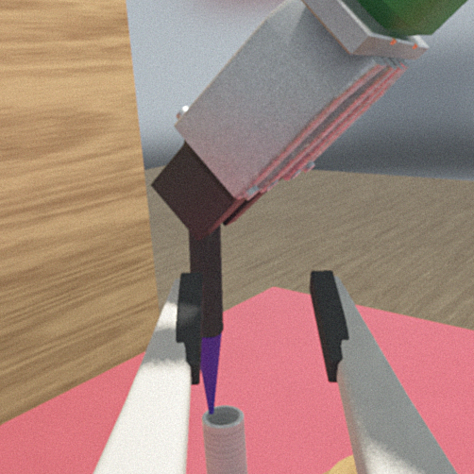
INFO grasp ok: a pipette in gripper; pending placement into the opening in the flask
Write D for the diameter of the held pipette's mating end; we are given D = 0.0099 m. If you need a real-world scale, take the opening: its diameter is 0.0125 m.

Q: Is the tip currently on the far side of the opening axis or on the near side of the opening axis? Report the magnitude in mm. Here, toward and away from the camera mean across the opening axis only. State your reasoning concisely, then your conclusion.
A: Tip at [211, 413], opening at [222, 415]
Gap along the axis ≈ 0.2 mm
Pushed straight in, it lands at [211, 413]
Its miss has a component of 3.3 px to the far side
Scale that way ≈ 1.46 px/mm
Offset = 3.3 / 1.46 = 2.3 mm
=> far side, 2.3 mm
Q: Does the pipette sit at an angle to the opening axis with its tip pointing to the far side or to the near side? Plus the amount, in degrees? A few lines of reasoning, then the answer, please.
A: Tip at [211, 413]
50 mm back along its center line: [206, 286]
If it were straight, that would be at [200, 287]
The difference has a component of 0.7 px to the far side
At about 0.98 px/mm, that's 0.7 / 0.98 = 0.7 mm
Its tail end leans asin(0.7 / 50) = 1° that way, so its tip points to the near side
=> near side, 1°
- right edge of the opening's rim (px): [239, 414]
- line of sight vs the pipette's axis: 59°
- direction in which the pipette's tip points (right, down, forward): [0.02, 0.96, 0.29]
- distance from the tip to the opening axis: 4.8 mm
